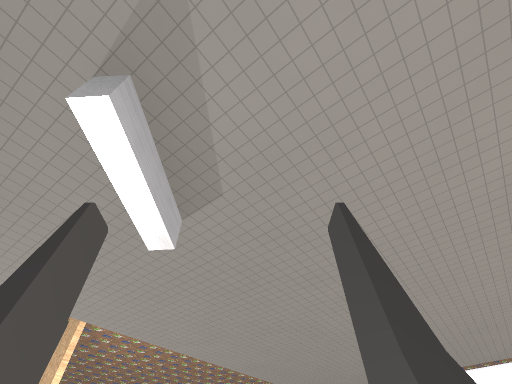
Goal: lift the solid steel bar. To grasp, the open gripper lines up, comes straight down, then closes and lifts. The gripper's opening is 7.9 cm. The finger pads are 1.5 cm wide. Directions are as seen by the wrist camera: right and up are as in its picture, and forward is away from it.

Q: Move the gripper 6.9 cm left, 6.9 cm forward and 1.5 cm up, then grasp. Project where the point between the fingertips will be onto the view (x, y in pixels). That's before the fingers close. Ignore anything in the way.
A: (121, 181)

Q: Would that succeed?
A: No.

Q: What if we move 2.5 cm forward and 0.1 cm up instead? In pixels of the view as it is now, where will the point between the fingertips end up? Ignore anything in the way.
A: (226, 207)

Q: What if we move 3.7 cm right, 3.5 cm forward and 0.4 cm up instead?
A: (305, 199)

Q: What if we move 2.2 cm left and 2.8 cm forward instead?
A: (178, 209)
